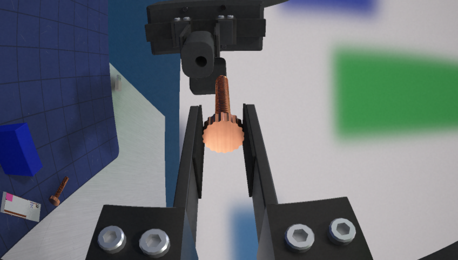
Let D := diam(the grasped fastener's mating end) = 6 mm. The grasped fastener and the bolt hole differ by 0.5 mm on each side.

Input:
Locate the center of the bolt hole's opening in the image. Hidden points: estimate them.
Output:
[200, 61]
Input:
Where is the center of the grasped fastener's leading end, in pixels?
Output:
[221, 80]
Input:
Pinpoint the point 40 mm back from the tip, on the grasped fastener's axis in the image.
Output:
[223, 134]
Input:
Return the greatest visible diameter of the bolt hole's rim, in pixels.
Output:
12 px
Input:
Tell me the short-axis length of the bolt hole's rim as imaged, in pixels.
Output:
11 px
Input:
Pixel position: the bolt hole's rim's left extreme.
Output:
[195, 61]
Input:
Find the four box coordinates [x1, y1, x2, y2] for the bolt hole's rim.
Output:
[195, 56, 206, 67]
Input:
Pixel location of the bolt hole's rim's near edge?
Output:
[201, 56]
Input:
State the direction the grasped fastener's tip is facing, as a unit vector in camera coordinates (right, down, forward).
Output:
[-0.04, -0.63, 0.78]
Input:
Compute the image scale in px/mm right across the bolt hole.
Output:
1.7
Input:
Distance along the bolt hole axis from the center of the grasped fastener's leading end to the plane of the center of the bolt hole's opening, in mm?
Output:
28.8 mm
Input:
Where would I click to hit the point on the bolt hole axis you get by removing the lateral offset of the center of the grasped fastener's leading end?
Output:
[196, 81]
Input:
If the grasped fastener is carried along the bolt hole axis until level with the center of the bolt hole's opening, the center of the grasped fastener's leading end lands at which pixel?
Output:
[221, 60]
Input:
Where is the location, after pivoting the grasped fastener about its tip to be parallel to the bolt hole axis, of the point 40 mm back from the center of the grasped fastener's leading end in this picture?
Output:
[223, 129]
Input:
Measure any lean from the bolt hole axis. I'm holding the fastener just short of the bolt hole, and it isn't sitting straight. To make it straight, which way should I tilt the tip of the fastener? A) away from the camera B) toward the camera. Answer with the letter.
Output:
A
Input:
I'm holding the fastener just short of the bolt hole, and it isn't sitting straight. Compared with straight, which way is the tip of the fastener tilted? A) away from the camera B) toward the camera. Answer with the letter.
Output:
B
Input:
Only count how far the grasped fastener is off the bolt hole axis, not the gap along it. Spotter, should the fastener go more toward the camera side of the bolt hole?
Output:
No
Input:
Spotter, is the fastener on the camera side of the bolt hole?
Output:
Yes
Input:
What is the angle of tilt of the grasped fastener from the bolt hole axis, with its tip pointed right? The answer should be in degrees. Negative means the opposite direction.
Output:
0
